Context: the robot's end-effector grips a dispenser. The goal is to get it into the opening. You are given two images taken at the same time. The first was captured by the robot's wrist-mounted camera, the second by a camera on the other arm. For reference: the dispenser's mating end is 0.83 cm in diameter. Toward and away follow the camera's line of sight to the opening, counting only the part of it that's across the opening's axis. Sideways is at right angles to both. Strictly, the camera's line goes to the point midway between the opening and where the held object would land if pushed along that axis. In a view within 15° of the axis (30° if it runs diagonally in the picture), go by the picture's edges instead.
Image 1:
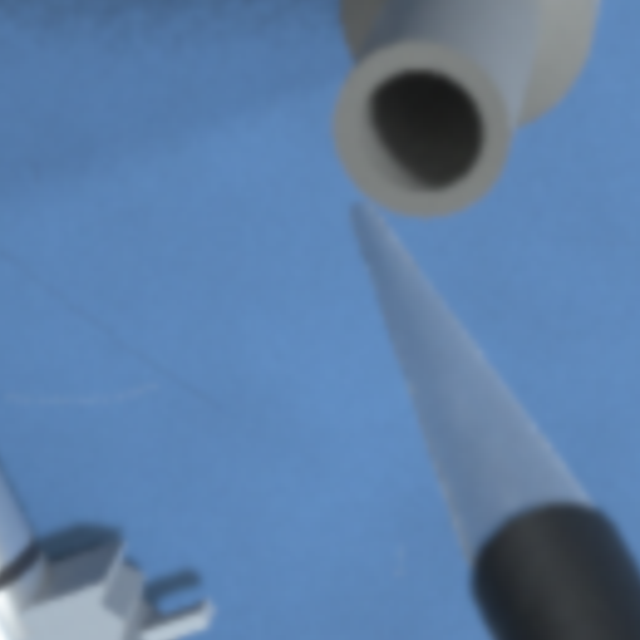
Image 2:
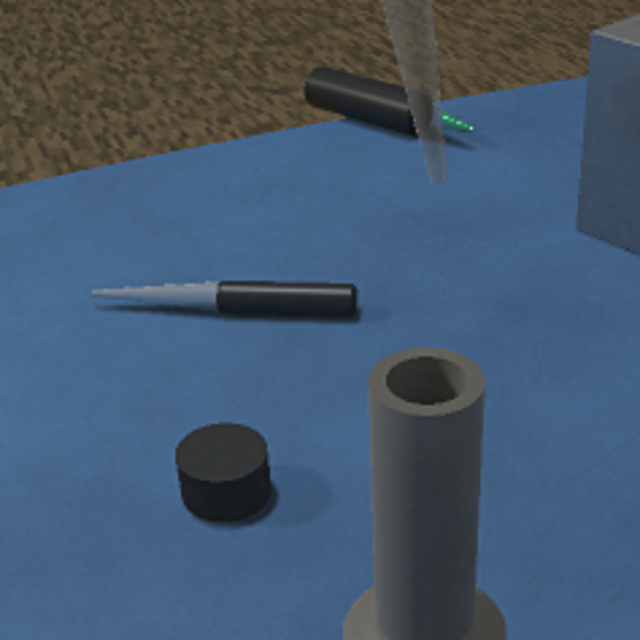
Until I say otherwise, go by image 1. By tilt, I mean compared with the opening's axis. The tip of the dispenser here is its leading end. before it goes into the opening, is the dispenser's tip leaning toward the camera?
yes

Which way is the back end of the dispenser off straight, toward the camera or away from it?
Away from the camera, by 8.0°.

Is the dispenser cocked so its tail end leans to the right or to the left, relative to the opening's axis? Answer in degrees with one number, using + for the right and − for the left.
26.6

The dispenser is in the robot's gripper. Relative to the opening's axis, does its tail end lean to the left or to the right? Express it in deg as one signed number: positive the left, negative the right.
-26.6

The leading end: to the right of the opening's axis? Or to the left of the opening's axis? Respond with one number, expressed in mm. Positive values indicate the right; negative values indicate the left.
-1.8

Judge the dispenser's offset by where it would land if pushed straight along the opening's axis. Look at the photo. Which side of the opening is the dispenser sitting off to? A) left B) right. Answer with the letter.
A
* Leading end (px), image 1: x=361, y=211
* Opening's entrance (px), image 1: x=421, y=131
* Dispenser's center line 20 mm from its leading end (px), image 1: x=451, y=385
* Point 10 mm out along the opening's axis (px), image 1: x=408, y=166
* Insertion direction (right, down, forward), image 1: [0.00, -0.43, 0.90]
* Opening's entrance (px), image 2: x=426, y=380
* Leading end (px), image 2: x=438, y=182
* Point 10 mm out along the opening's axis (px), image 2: x=427, y=304
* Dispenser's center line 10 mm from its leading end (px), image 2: x=421, y=84
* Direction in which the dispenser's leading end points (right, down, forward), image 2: [0.17, 0.98, 0.09]
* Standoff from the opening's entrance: 25.3 mm
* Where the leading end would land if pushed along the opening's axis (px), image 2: x=435, y=388
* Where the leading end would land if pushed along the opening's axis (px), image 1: x=399, y=118
